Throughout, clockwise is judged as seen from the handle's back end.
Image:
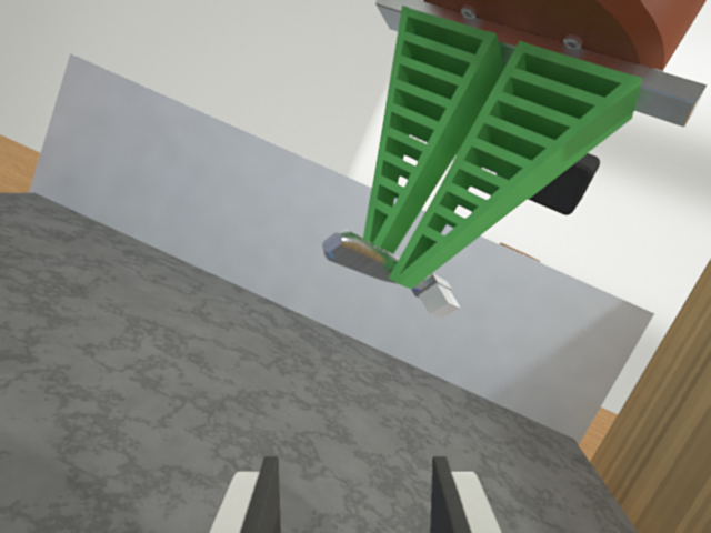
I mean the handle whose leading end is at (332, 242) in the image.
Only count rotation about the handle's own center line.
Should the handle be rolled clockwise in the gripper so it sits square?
Yes
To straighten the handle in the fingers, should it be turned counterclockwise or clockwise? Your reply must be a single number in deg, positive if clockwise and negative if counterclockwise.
27
